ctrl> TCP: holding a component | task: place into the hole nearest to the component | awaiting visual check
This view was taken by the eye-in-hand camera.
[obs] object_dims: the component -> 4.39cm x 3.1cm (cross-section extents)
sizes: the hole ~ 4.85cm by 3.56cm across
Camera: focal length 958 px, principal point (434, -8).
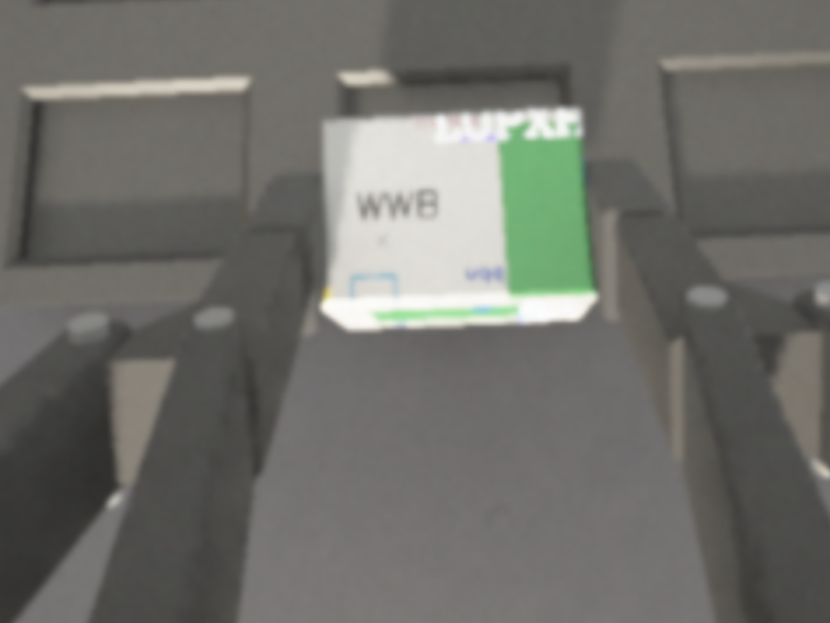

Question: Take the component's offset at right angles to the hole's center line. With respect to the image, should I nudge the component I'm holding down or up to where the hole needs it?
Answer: up
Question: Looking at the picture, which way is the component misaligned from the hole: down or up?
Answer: Down
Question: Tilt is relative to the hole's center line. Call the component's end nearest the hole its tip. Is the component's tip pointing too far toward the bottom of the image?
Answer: Yes
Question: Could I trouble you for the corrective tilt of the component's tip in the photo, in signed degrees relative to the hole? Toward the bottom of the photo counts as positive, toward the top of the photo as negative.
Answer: -5.8°
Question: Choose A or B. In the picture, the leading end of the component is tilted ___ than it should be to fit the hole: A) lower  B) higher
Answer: A
